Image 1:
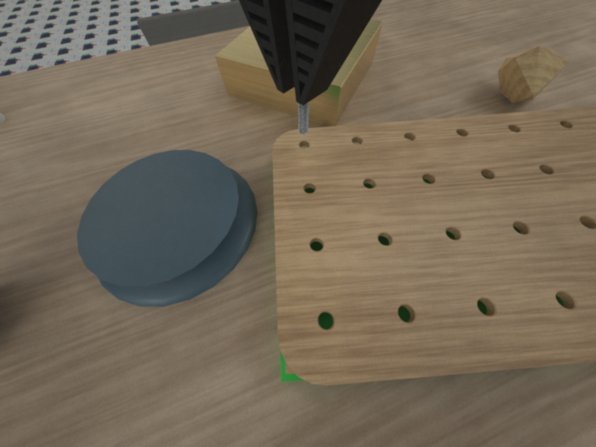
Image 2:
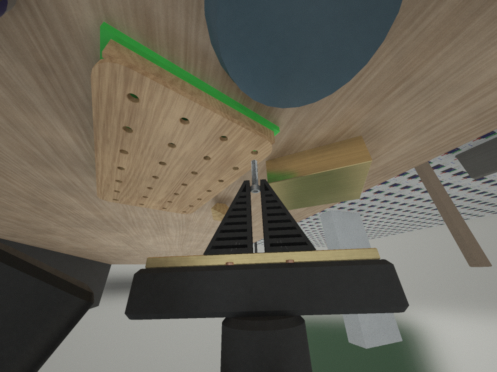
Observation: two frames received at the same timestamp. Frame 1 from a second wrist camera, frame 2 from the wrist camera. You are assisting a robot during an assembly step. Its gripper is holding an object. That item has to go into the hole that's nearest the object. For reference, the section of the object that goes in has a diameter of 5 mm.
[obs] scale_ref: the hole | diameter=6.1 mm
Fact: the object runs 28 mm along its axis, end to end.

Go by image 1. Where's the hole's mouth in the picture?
(304, 144)
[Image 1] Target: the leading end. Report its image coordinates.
(303, 131)
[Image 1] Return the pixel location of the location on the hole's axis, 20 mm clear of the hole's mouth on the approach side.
(304, 111)
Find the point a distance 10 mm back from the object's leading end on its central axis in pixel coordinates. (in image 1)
(303, 114)
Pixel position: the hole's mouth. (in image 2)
(254, 152)
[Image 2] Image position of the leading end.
(254, 161)
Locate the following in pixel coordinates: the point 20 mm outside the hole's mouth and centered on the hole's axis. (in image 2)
(255, 172)
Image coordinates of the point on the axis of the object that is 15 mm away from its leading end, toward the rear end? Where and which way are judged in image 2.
(254, 177)
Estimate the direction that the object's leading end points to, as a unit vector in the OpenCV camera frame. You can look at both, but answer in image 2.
[-0.02, -0.88, 0.47]
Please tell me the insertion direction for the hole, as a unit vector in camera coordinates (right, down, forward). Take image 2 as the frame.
[-0.03, -0.88, 0.47]
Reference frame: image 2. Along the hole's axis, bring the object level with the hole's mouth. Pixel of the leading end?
(253, 151)
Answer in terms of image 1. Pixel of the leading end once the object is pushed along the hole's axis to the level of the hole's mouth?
(303, 146)
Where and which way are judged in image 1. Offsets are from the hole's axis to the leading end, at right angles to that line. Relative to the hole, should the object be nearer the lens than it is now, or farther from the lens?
Farther
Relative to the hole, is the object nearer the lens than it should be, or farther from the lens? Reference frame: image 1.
Nearer
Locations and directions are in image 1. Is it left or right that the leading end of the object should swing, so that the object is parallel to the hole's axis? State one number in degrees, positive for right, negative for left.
0
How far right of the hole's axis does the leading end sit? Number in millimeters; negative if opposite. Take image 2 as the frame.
-0.7
